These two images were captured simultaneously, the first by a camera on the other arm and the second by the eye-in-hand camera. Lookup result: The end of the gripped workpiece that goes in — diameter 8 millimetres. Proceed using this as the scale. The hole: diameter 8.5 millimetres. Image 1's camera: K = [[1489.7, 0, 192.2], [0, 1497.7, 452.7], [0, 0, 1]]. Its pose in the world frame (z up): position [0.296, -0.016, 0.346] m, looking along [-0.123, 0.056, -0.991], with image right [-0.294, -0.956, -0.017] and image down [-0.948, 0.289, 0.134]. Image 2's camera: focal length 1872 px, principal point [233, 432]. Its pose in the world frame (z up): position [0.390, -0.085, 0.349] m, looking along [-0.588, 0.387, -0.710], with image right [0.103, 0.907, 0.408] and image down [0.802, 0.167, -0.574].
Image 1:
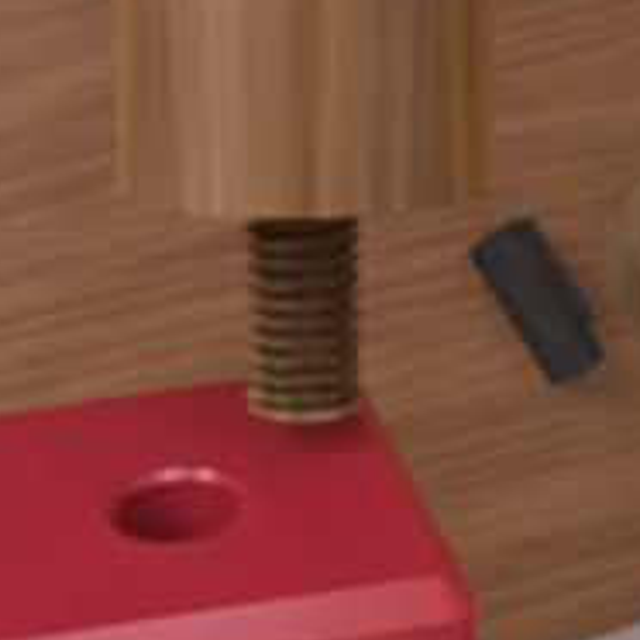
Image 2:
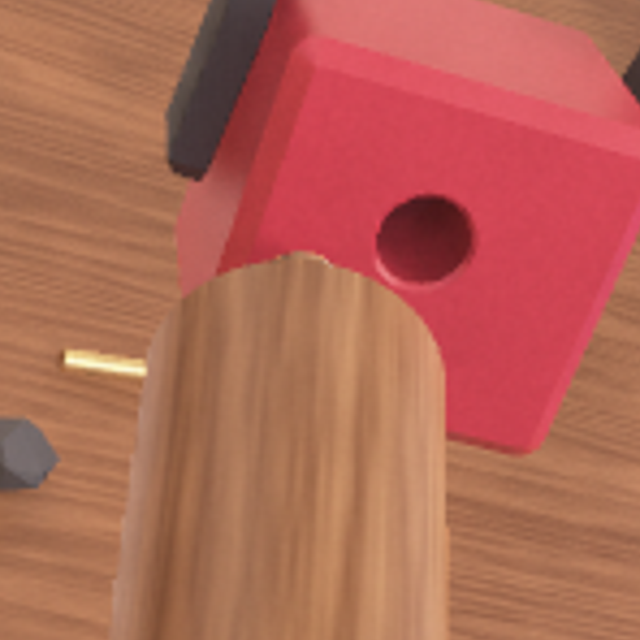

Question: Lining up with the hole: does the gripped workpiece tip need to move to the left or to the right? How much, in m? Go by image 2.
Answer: Right, 0.0115 m
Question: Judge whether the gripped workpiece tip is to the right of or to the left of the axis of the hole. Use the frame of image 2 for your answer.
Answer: Left
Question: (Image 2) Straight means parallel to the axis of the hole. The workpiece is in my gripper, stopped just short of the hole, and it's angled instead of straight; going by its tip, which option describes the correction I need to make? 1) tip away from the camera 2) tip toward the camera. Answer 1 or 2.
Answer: 1
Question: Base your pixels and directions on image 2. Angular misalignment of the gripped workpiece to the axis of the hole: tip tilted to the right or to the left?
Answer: Right
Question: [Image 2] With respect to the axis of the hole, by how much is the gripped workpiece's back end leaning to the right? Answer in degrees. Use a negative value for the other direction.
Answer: -9
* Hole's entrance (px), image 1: [177, 504]
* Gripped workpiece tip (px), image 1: [303, 406]
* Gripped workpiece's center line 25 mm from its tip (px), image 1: [302, 29]
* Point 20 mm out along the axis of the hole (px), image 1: [143, 215]
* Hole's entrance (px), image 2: [424, 243]
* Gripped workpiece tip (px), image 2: [300, 287]
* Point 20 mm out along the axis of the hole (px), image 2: [464, 346]
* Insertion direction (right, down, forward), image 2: [-0.07, -0.50, 0.87]
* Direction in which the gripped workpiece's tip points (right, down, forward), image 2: [0.06, -0.60, 0.80]
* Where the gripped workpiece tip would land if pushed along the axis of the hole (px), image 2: [297, 274]
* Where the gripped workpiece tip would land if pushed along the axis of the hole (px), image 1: [305, 441]
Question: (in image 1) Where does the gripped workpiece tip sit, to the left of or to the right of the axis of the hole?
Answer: Right
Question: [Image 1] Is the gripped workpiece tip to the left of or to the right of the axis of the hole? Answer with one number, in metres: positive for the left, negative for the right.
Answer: -0.0091
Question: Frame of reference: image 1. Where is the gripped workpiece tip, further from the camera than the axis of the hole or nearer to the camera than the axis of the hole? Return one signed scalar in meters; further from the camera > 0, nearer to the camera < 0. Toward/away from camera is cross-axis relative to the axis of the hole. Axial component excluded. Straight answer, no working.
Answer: 0.0071
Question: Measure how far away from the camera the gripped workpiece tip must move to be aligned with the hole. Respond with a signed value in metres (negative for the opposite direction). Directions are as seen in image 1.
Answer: -0.0071
